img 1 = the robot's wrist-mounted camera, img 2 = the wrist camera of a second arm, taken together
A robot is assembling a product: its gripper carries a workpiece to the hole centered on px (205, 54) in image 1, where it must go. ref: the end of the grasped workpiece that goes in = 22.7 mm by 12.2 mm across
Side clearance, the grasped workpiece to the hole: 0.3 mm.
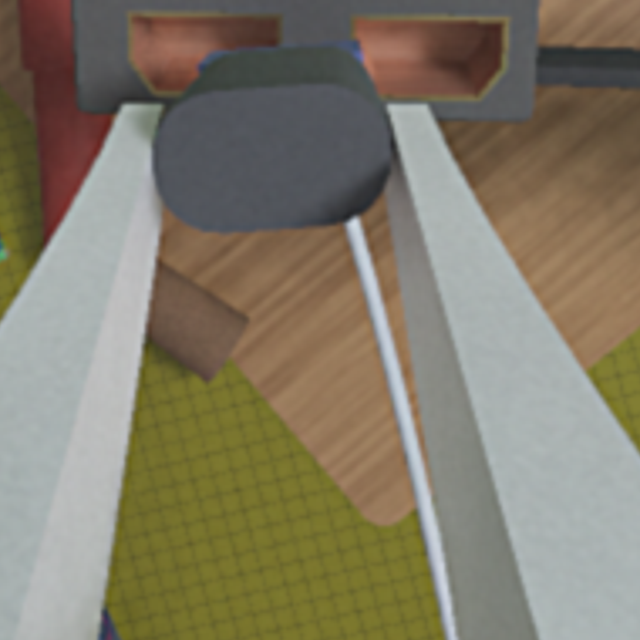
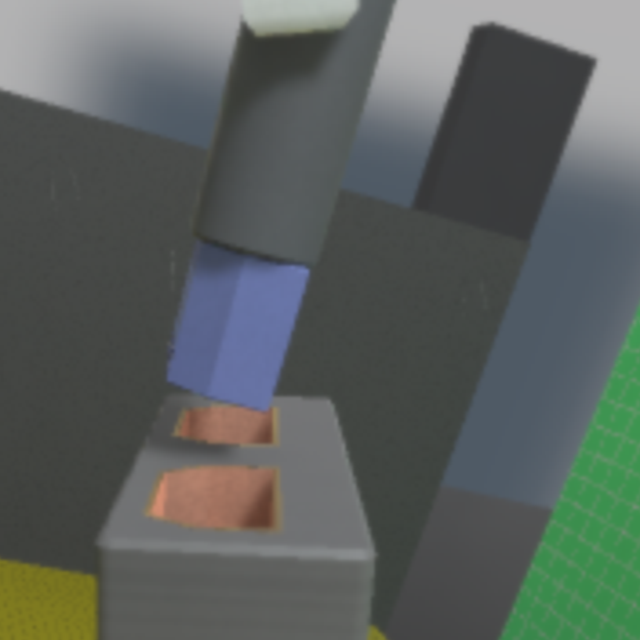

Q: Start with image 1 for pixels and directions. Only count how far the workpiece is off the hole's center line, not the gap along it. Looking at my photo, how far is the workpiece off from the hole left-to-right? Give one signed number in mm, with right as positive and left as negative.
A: +14 mm
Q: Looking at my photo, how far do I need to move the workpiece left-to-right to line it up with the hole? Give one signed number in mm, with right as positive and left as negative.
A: -14 mm
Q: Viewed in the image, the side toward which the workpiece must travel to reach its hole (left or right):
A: Left
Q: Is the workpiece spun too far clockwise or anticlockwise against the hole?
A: anticlockwise
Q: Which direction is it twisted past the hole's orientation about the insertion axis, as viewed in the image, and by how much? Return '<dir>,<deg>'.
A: counterclockwise,5
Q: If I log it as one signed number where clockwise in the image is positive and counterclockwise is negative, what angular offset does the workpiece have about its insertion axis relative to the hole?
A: -5°
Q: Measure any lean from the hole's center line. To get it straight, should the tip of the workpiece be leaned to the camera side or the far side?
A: Lean it 13° to the camera side.
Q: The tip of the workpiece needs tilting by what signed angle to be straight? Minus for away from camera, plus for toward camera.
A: +13°
